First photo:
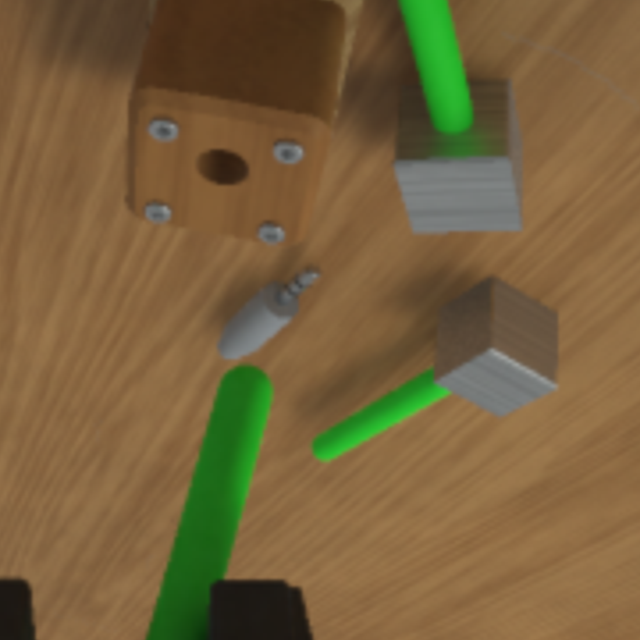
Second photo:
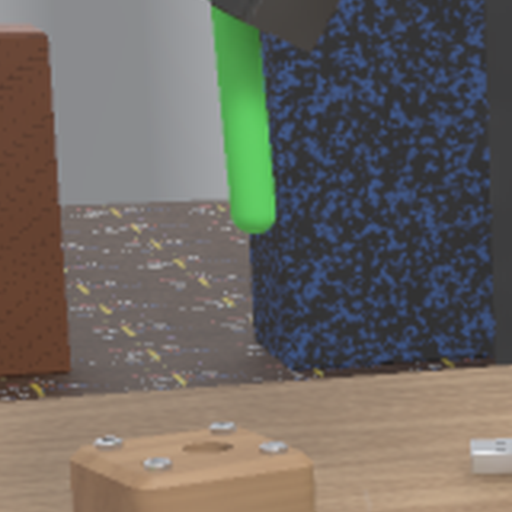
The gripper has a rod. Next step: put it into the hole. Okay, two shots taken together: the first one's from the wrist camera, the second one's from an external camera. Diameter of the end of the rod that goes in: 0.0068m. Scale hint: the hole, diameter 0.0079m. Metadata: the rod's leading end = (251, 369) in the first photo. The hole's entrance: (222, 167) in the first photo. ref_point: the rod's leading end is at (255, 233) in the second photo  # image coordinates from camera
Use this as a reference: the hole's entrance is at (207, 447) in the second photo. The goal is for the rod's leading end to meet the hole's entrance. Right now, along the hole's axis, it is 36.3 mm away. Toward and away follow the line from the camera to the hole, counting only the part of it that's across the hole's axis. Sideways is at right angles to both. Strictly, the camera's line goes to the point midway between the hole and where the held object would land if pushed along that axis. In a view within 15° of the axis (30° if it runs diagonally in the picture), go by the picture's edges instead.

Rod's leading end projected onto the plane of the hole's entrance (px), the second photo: (266, 453)
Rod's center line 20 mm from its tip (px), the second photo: (243, 107)
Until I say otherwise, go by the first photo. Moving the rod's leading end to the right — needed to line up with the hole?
No
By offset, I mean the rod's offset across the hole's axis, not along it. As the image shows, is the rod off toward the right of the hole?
Yes
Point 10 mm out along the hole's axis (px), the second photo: (204, 388)
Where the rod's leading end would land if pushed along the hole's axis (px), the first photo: (288, 153)
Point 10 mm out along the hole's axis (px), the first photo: (211, 220)
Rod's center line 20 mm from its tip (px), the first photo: (212, 512)
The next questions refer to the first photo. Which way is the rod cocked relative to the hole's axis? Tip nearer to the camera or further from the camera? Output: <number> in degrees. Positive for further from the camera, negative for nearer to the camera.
0
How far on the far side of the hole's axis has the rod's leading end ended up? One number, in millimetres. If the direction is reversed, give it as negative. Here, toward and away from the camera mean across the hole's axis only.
-6
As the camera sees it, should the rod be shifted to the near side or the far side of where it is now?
the far side
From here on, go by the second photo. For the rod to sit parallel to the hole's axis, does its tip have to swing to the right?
No
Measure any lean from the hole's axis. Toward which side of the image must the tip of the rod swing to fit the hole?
Left
